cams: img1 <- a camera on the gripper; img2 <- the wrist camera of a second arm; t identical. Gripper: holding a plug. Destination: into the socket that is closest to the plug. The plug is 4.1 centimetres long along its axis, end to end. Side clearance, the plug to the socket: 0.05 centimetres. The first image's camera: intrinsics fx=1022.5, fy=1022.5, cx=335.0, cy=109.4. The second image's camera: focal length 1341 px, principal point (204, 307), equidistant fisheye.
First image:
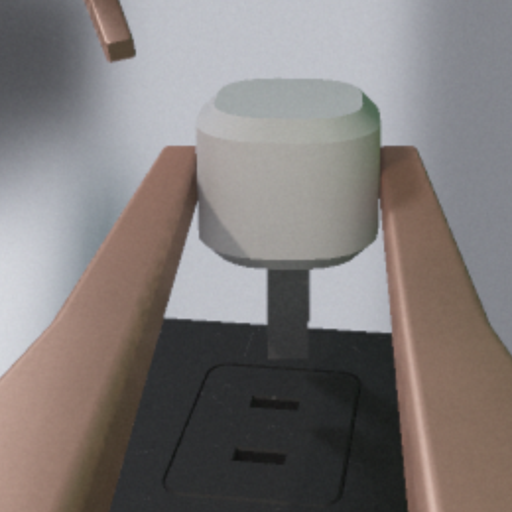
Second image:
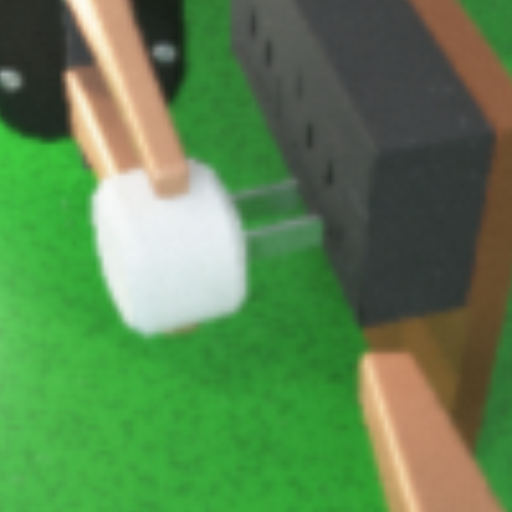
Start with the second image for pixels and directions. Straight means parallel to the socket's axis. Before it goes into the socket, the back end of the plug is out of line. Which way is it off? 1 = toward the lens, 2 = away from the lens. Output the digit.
1

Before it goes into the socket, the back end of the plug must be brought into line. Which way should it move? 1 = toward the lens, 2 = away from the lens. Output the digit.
2

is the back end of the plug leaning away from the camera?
no

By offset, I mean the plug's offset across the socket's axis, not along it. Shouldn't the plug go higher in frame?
Yes

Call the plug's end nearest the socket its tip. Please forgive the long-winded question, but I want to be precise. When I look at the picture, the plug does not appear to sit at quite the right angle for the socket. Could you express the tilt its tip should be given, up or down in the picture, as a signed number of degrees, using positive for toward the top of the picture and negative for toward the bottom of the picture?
-3°

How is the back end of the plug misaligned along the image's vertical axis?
Tilted down

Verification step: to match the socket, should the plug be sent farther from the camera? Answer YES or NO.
YES
